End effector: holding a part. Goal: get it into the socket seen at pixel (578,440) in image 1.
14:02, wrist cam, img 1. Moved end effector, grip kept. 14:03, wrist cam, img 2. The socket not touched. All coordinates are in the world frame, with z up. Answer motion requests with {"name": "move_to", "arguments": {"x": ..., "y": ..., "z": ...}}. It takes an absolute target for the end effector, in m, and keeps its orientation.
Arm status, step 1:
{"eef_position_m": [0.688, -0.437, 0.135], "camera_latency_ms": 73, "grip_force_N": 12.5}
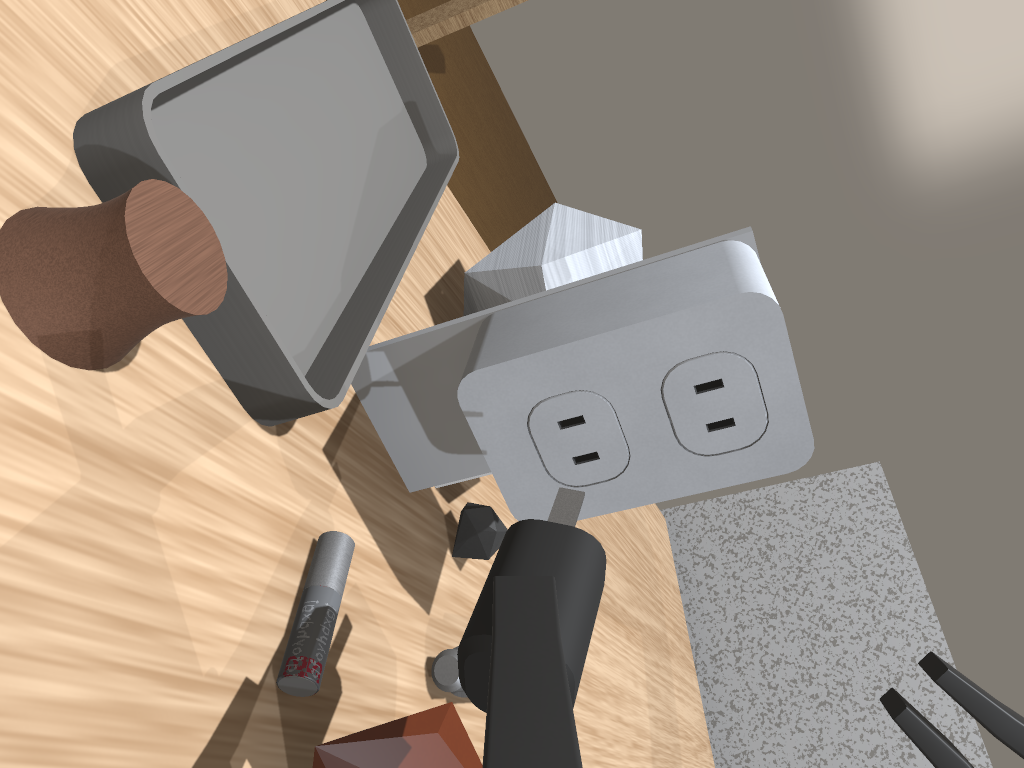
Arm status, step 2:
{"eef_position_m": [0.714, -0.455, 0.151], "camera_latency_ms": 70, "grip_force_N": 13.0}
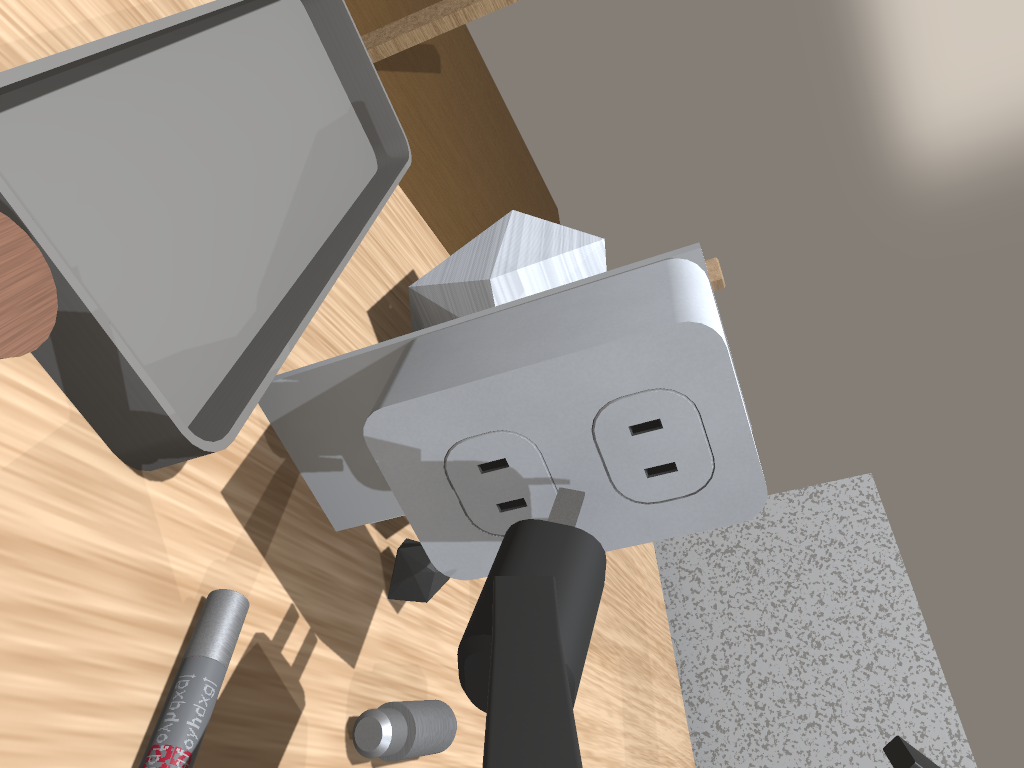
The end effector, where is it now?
[0.714, -0.455, 0.151]

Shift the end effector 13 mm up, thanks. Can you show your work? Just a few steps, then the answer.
Now at [0.714, -0.455, 0.151]
Move by [0.000, 0.000, 0.013]
x: 0.714 + 0.000 = 0.714
y: -0.455 + 0.000 = -0.455
z: 0.151 + 0.013 = 0.164
So: {"name": "move_to", "arguments": {"x": 0.714, "y": -0.455, "z": 0.164}}
